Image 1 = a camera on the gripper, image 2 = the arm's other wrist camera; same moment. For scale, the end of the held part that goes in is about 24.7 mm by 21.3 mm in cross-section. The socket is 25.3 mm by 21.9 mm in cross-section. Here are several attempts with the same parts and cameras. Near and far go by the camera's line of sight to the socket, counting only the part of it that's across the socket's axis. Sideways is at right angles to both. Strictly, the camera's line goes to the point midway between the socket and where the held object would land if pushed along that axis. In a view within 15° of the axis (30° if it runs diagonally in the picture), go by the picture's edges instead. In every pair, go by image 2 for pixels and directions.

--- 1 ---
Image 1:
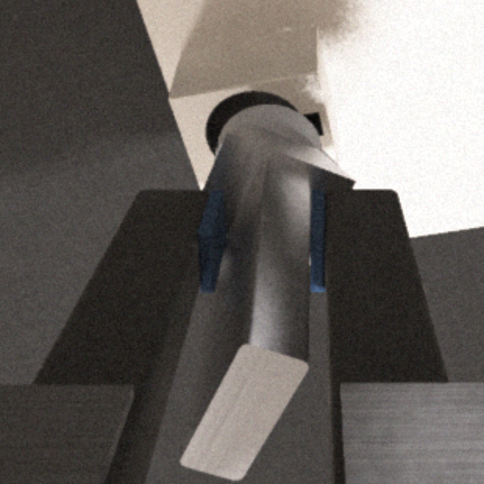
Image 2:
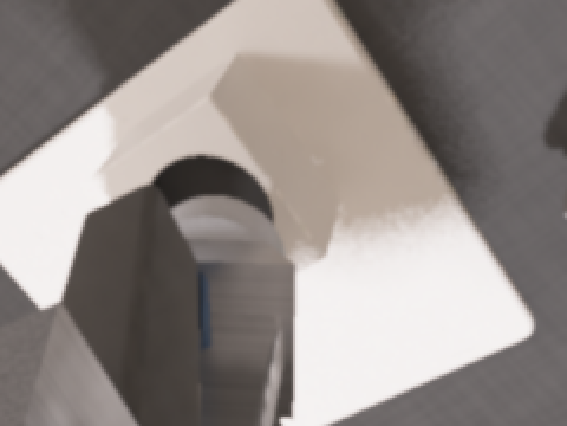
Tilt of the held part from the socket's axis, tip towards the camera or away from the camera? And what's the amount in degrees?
away, 3 deg
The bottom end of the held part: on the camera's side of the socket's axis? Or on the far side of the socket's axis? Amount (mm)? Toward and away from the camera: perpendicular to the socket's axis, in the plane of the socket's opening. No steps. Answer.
far side, 1 mm
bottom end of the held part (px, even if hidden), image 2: (223, 244)

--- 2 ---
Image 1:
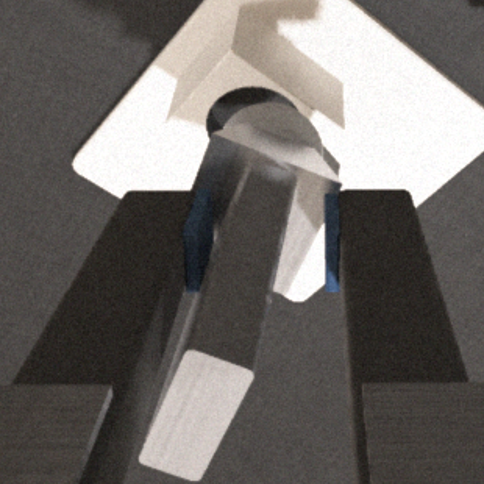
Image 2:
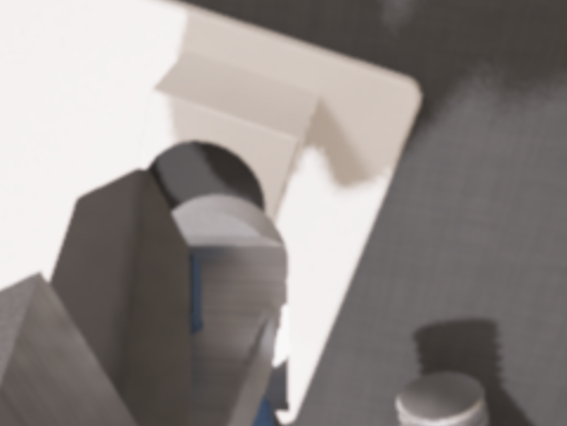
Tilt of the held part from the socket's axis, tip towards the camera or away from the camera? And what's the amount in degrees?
away, 6 deg
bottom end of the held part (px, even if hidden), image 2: (228, 249)

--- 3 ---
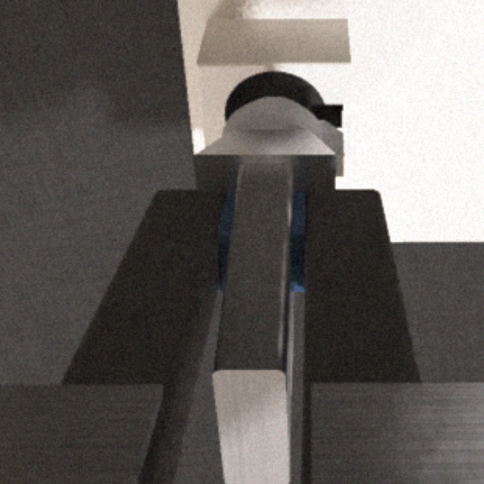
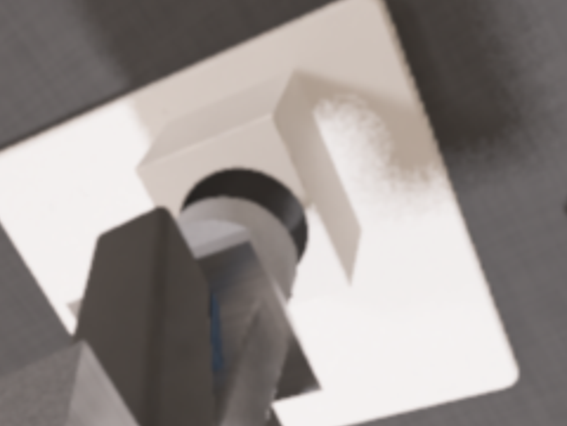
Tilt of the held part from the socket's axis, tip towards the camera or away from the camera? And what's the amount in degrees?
0 deg
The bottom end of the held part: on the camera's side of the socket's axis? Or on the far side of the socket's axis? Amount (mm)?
0 mm
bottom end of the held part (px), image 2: (236, 244)

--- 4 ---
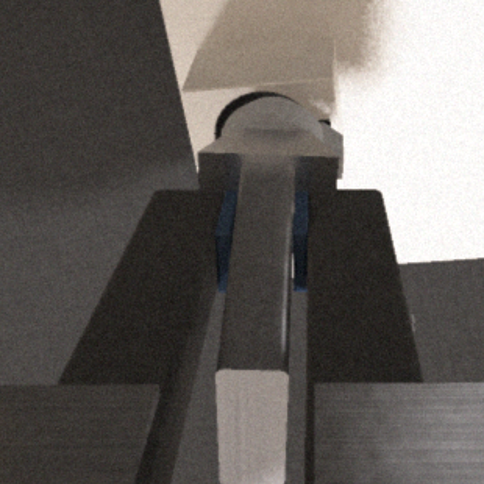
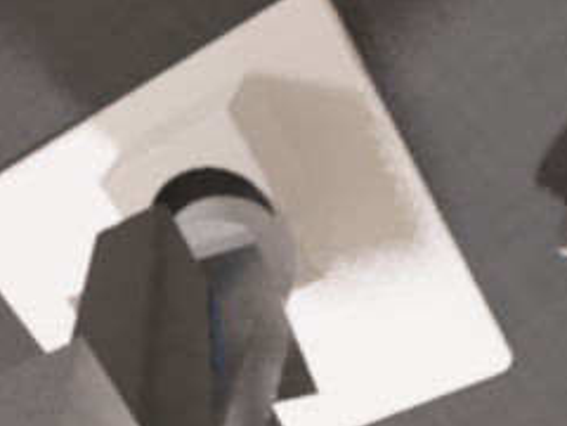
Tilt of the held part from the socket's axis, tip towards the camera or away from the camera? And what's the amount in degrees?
towards, 4 deg
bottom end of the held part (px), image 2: (236, 243)

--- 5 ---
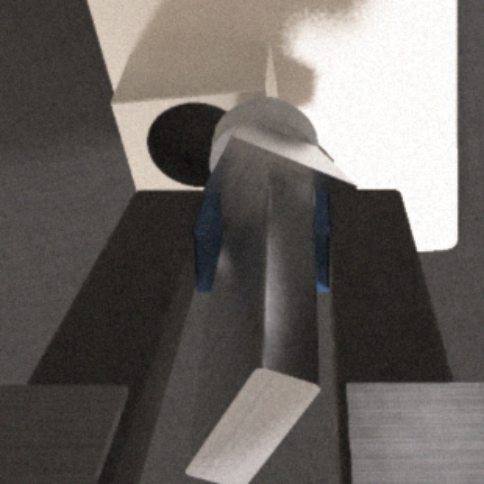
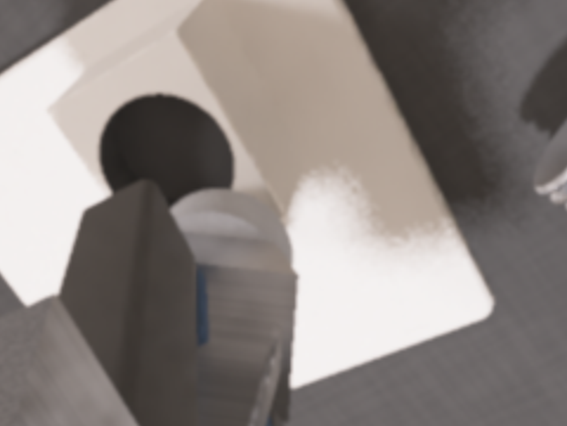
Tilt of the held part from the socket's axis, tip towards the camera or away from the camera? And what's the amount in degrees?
towards, 1 deg
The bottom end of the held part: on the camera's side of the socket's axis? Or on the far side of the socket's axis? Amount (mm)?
far side, 5 mm
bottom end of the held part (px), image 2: (232, 235)
